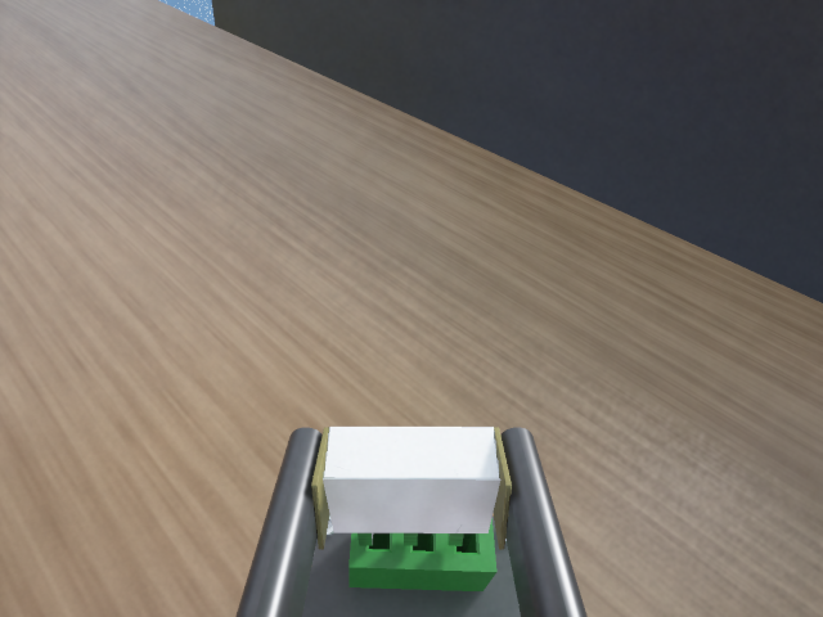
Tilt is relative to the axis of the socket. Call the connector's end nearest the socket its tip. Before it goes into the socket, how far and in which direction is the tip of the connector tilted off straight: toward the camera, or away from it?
4° toward the camera
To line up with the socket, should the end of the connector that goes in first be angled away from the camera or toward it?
away
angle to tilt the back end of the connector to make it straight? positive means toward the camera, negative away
+4°
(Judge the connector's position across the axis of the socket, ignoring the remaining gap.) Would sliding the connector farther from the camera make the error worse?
No
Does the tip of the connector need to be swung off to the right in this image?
No.
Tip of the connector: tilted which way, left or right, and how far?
6° to the right
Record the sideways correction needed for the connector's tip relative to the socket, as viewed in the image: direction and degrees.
Left, 6°
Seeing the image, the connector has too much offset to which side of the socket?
The left
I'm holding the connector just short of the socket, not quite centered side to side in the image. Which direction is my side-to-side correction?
Rightward.
